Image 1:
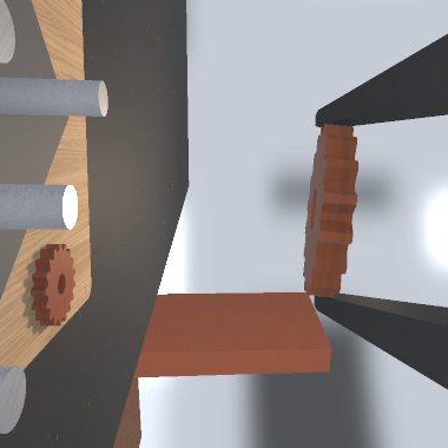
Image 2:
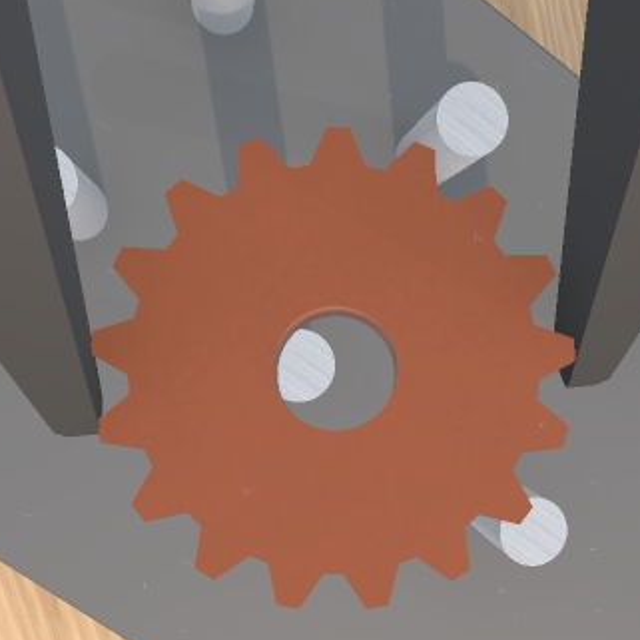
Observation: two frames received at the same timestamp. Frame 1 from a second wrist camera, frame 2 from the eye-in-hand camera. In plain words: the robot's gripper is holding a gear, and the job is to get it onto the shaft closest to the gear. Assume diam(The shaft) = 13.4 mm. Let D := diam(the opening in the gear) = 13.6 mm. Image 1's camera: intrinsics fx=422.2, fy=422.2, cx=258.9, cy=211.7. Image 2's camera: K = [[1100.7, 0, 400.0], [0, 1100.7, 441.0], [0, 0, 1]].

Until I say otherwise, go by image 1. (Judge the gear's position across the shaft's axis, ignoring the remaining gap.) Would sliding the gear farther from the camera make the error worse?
No
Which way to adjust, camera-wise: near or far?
Far.
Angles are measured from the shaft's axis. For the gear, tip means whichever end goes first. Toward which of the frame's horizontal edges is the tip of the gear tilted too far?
Toward the top edge
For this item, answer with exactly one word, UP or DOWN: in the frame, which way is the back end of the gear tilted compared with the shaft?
DOWN
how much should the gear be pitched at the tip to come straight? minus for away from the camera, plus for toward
+8°
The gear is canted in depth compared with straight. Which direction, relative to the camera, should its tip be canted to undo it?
Toward the camera
